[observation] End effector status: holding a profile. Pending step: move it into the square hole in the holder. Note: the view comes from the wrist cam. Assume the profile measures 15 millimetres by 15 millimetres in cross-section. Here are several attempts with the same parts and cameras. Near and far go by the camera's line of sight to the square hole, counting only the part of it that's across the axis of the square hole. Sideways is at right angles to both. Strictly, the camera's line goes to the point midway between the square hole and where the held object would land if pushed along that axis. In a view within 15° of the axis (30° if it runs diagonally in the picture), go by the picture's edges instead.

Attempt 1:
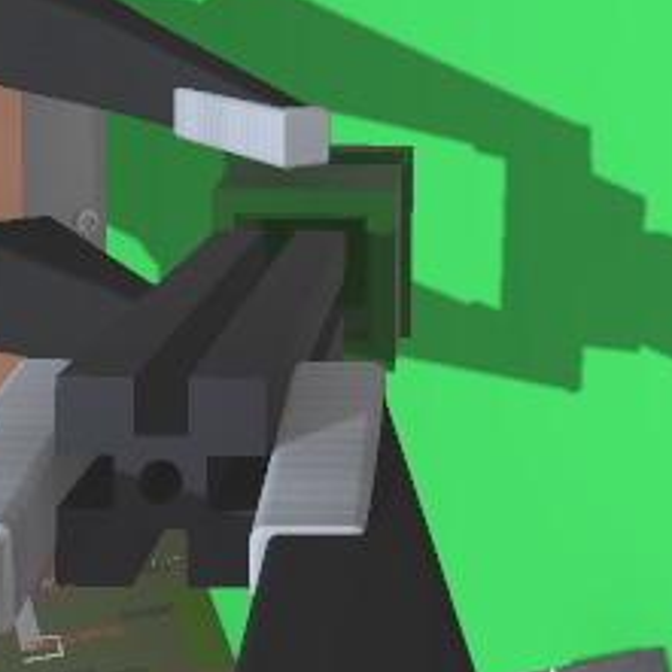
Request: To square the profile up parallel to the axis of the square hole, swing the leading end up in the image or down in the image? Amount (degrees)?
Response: Up, 4 deg
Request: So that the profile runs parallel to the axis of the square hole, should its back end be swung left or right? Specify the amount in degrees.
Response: 0 deg
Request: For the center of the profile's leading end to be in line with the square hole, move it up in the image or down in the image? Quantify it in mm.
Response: Down, 1 mm
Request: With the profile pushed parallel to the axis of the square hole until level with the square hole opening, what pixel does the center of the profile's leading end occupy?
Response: [290, 269]

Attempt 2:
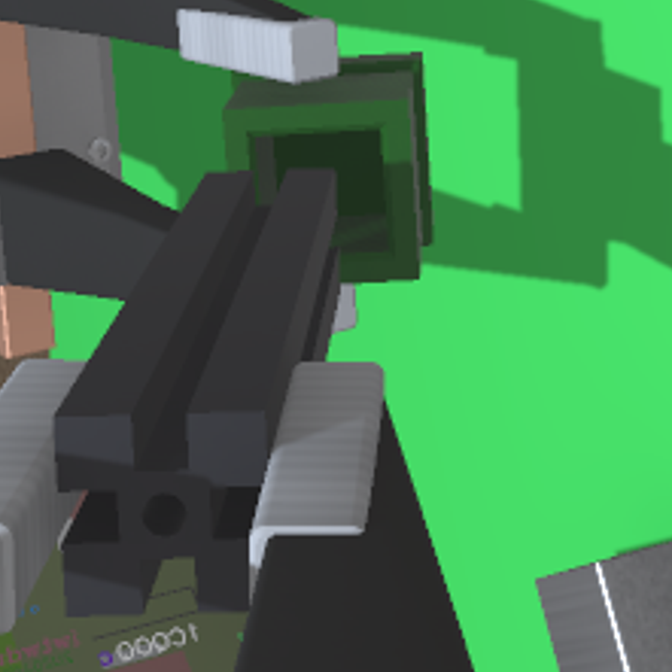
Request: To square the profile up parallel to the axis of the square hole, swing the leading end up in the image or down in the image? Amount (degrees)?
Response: 0 deg
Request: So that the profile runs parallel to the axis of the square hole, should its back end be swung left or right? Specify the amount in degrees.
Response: 0 deg
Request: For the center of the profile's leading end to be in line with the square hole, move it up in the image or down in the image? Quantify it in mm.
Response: Up, 2 mm
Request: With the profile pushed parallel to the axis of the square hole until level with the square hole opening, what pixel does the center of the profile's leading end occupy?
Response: [282, 209]

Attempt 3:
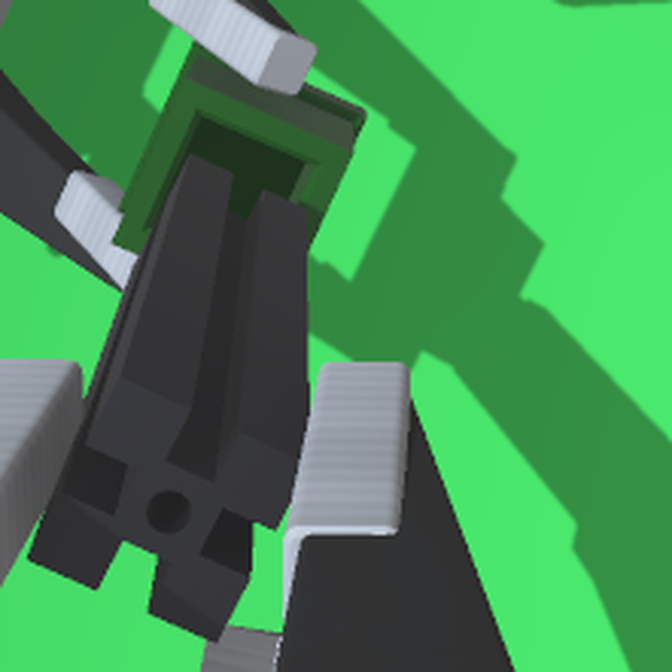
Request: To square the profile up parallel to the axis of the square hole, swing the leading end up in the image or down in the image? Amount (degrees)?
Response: Down, 1 deg
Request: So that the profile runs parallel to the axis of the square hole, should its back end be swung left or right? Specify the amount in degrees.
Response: Left, 1 deg
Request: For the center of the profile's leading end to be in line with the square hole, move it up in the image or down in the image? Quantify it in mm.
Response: Up, 2 mm
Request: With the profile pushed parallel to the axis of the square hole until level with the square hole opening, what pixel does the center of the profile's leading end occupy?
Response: [226, 211]

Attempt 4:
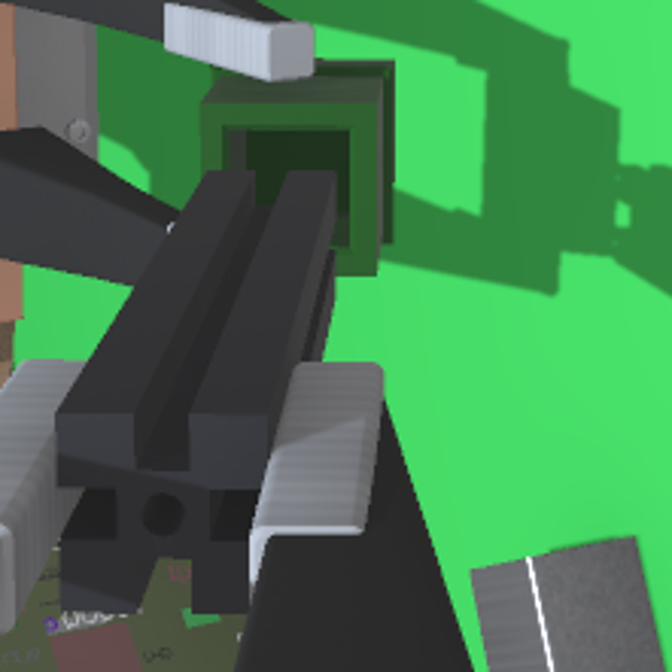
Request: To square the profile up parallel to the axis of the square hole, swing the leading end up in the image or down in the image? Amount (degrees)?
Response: 0 deg
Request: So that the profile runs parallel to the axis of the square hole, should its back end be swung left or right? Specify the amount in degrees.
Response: 0 deg
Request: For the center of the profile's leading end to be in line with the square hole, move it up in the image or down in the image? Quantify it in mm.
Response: 0 mm
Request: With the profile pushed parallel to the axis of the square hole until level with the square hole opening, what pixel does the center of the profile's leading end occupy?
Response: [288, 190]

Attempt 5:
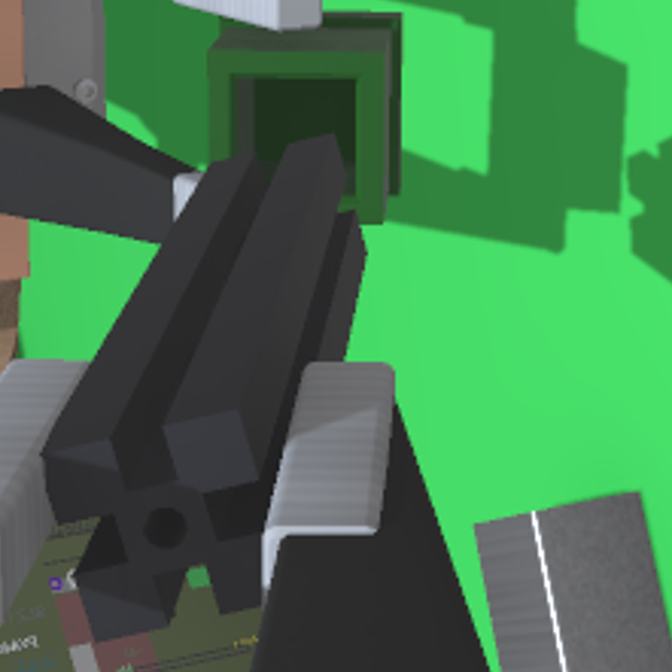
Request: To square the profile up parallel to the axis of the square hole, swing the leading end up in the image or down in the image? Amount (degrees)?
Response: Down, 2 deg
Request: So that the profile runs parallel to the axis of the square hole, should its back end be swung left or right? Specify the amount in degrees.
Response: Right, 1 deg
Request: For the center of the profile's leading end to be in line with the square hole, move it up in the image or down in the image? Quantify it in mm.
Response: Up, 3 mm
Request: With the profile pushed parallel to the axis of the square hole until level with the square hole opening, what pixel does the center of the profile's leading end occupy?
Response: [305, 163]

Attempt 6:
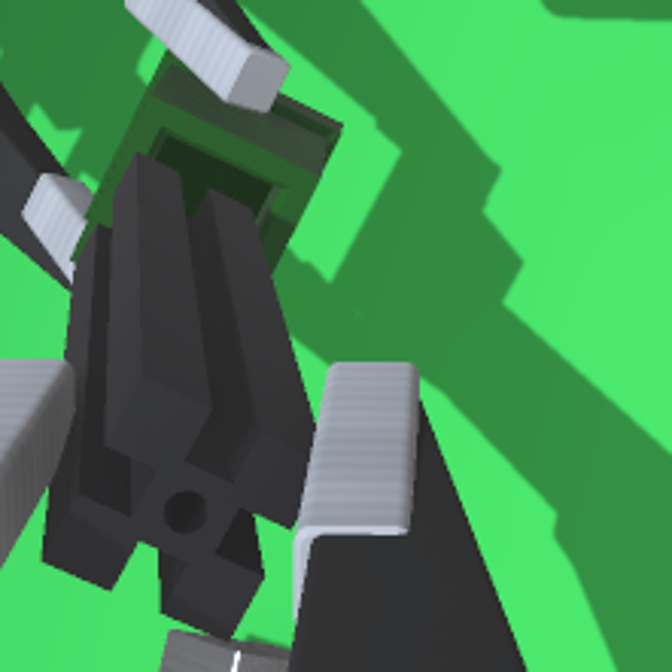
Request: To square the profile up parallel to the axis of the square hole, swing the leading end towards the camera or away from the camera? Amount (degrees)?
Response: Towards, 4 deg
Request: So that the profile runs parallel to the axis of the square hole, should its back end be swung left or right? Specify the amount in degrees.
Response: Left, 7 deg
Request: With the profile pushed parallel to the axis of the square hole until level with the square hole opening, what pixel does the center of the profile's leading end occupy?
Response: [172, 217]

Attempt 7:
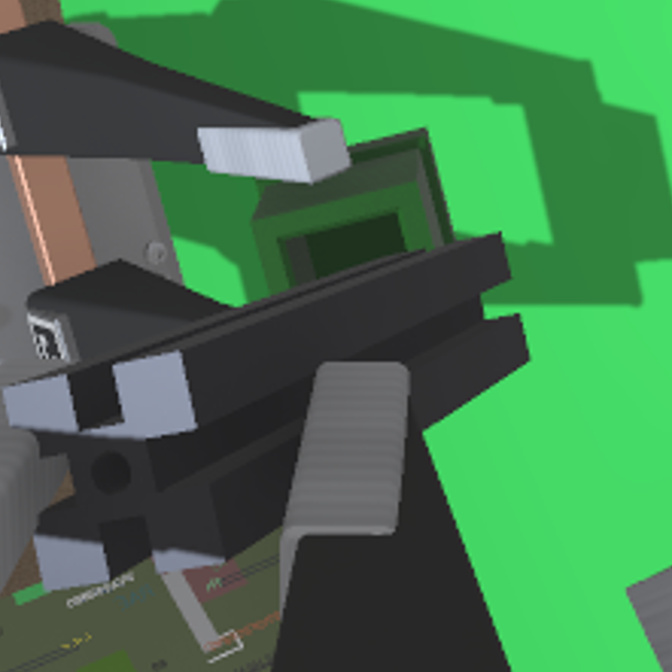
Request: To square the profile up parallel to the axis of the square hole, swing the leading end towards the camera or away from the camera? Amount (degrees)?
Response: Towards, 7 deg
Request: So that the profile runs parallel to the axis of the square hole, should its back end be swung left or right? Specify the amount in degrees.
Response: Right, 19 deg
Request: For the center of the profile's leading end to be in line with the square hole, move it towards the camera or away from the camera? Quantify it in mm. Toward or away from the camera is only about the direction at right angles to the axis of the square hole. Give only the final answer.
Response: Away, 7 mm
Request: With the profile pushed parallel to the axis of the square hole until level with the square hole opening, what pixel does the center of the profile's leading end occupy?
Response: [453, 240]

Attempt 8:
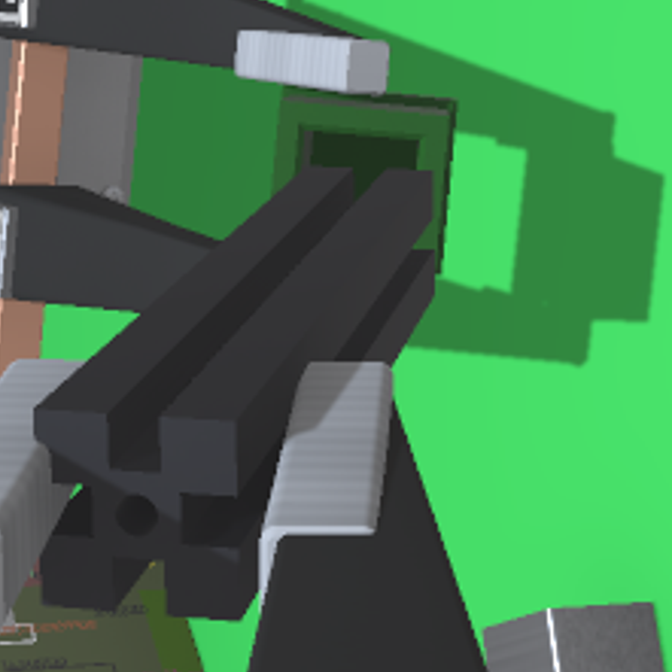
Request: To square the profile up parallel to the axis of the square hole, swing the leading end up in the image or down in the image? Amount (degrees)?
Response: Down, 9 deg
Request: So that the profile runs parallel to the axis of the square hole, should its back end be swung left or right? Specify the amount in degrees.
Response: Right, 11 deg
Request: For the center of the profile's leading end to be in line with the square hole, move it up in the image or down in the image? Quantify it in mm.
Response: Up, 2 mm
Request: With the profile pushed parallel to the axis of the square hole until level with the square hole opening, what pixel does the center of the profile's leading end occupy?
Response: [377, 205]
